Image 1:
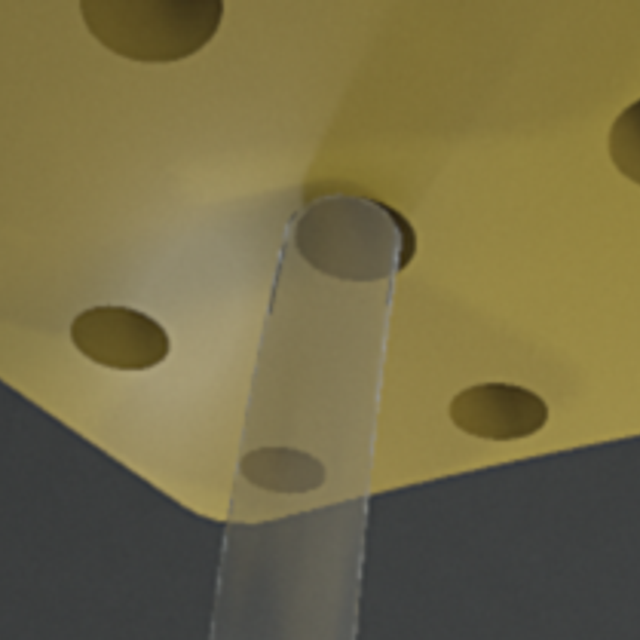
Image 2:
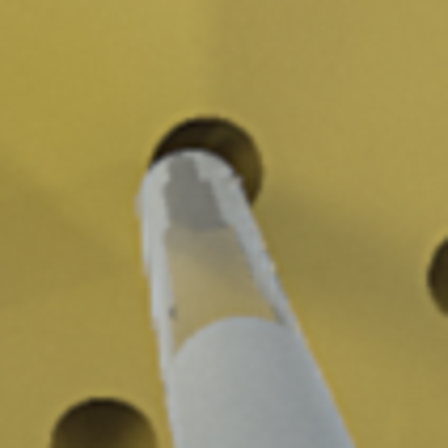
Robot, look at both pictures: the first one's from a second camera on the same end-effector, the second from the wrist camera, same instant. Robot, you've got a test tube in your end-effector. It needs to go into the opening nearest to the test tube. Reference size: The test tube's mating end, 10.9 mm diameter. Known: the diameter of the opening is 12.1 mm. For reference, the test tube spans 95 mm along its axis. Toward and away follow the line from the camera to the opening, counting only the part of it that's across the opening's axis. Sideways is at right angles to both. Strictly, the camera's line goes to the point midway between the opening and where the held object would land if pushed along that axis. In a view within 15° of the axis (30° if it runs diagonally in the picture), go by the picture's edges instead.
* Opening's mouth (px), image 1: (355, 240)
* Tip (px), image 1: (343, 232)
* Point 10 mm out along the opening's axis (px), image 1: (340, 316)
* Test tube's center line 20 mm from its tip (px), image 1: (313, 399)
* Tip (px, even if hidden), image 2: (190, 202)
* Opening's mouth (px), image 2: (206, 173)
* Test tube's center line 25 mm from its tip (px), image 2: (212, 285)
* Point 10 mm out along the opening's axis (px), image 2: (216, 202)
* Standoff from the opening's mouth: 1.8 mm
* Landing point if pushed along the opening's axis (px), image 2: (188, 197)
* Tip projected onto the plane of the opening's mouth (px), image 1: (346, 219)
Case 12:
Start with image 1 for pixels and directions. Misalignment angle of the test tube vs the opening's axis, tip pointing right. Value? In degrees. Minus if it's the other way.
-1
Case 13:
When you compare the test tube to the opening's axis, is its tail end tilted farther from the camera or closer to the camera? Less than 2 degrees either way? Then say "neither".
neither
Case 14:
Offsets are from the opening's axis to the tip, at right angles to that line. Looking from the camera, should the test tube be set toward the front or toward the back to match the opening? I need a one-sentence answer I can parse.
It should be set toward the back.
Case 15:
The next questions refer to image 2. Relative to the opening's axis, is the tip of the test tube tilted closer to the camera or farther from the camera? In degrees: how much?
1 degree farther
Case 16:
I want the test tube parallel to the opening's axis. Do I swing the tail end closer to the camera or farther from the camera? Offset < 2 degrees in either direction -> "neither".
neither
